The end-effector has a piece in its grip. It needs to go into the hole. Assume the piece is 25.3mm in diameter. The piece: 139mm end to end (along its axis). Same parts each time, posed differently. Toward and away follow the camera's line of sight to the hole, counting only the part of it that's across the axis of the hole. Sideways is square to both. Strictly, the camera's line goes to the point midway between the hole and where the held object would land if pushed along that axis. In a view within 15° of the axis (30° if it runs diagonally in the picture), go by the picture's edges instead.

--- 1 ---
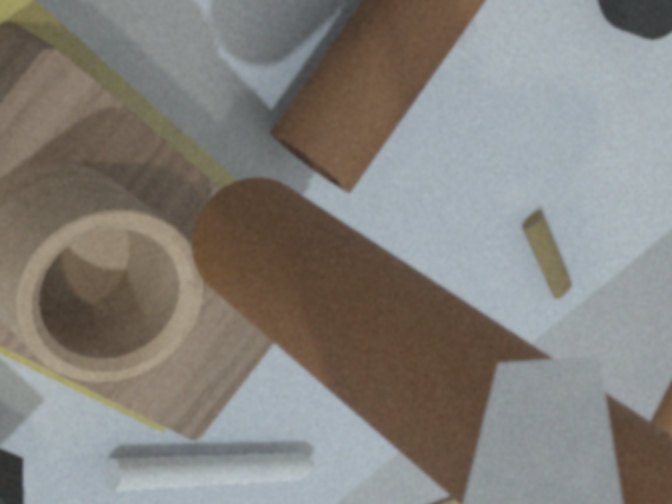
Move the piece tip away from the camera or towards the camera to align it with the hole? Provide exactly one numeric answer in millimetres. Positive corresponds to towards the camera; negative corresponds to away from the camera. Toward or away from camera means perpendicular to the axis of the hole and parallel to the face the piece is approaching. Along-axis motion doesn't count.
+12
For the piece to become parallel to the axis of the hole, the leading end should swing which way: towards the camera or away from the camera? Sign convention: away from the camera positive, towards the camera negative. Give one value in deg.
-5
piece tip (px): (255,241)

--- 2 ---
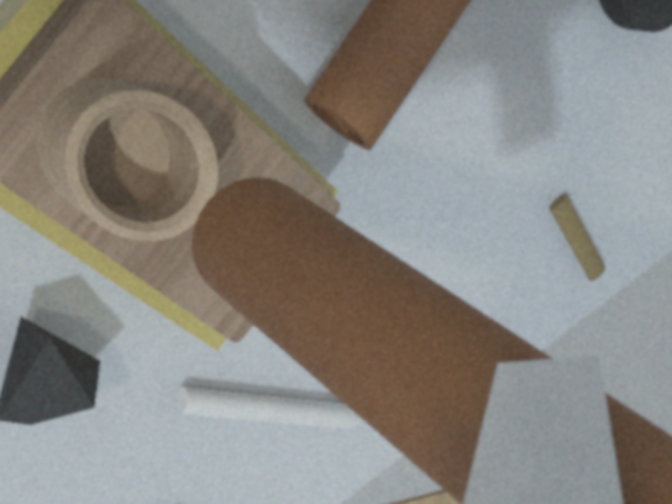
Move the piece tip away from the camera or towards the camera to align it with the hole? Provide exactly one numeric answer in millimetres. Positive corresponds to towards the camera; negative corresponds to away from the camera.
+4
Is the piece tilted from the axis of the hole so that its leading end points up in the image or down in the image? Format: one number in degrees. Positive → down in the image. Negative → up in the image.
-5
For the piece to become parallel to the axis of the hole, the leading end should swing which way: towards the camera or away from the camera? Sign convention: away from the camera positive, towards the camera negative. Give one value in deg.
+6
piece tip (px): (255,241)

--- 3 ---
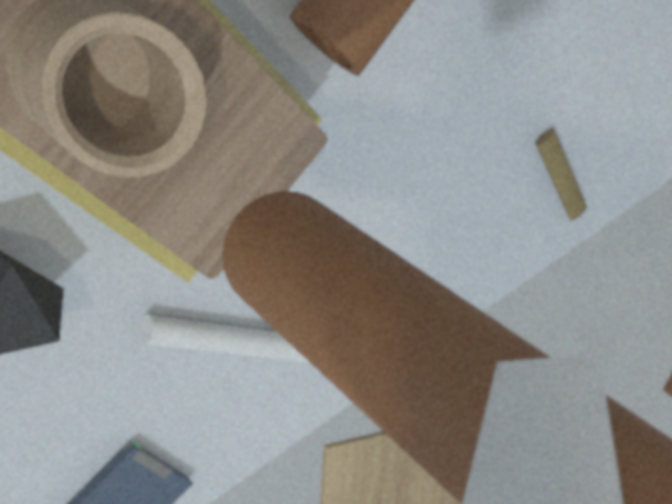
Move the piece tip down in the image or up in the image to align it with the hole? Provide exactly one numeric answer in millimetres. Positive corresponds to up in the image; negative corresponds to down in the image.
+19
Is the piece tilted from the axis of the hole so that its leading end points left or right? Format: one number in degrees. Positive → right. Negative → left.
+3
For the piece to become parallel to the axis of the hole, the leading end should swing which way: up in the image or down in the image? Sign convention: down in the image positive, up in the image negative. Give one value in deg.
-3
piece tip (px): (284,253)

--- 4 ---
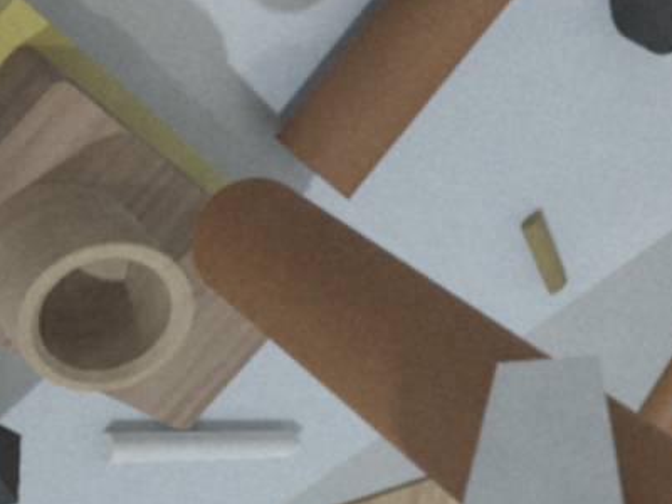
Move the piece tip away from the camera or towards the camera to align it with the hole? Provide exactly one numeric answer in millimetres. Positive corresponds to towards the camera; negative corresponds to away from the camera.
-3
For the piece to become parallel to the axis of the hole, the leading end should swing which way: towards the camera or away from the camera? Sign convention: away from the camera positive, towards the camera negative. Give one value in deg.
-8
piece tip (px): (255,241)

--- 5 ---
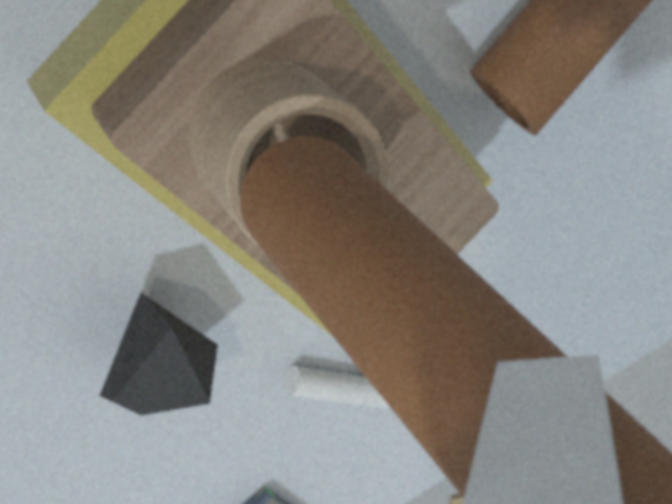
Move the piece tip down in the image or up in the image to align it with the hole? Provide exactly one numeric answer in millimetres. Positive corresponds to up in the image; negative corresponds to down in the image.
0
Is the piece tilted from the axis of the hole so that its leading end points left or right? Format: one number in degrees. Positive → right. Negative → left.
-1
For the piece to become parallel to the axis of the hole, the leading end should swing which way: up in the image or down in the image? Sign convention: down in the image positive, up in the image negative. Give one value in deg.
+2
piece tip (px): (303,198)

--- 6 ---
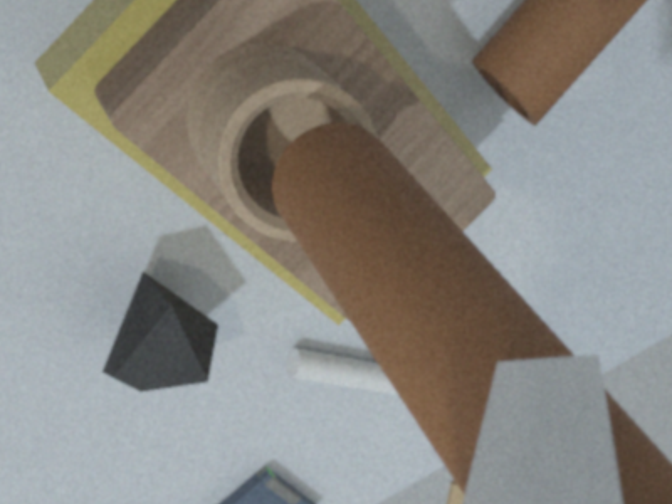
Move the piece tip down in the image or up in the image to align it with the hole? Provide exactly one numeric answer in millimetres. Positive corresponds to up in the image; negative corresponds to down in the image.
0
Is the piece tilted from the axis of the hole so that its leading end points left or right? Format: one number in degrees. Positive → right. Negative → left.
+2
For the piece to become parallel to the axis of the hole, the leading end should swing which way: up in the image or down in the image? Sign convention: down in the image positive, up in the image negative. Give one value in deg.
+3
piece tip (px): (335,184)

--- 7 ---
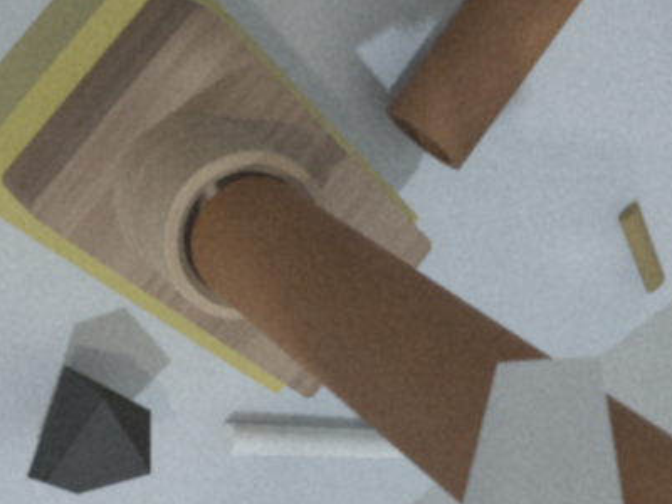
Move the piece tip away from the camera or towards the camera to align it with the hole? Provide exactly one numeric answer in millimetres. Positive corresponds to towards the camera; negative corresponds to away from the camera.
0
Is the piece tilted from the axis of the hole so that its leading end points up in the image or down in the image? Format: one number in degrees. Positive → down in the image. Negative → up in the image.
0
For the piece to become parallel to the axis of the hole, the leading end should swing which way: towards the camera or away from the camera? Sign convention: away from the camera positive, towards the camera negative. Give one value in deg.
0
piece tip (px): (255,241)

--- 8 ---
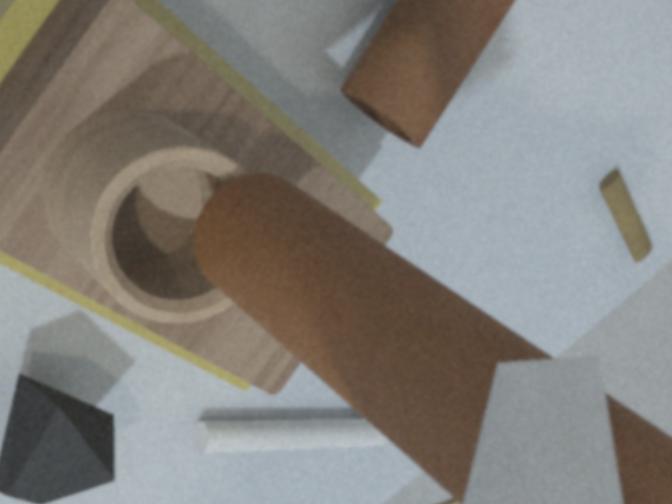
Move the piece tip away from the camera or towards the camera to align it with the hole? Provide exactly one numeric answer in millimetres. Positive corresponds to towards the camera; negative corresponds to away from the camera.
+10
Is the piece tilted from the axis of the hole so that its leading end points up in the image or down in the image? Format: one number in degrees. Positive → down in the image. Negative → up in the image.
-1
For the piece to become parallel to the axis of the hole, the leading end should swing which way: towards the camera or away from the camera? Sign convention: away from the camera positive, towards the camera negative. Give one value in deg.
0
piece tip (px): (257,237)
